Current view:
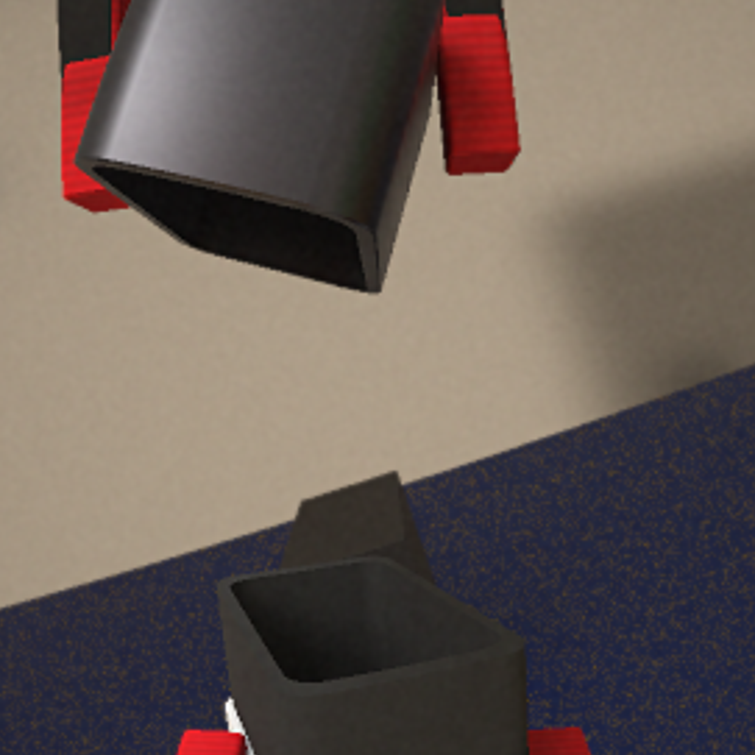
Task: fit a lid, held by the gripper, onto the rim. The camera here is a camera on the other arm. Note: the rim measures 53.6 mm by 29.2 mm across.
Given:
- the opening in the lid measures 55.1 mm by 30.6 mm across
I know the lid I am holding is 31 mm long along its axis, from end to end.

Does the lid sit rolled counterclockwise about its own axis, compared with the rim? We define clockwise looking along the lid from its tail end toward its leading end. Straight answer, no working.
No
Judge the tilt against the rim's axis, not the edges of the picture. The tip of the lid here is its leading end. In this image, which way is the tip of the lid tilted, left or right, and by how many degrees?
Left, 19.9 degrees
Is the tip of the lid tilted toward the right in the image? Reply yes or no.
no
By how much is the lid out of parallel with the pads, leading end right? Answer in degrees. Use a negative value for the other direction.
-19.6
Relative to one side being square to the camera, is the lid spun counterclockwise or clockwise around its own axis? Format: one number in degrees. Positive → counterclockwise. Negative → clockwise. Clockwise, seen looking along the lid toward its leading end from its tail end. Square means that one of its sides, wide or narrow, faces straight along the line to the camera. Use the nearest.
-12.3
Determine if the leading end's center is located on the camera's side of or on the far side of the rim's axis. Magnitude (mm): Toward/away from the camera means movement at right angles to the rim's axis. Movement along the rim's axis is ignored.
Far side, 4.1 mm
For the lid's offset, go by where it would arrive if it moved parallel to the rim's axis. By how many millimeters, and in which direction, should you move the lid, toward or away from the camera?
4.1 mm toward the camera
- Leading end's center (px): (253, 239)
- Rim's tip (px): (345, 609)
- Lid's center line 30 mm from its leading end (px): (314, 42)
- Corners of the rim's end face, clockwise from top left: (212, 578), (382, 553), (539, 646), (281, 702)
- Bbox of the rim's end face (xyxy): [212, 553, 539, 702]
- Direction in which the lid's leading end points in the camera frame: [-0.26, 0.97, 0.01]
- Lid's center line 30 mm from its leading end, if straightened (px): (242, 35)
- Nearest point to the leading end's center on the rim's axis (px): (312, 229)
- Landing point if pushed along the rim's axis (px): (286, 605)
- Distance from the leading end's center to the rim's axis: 8.9 mm
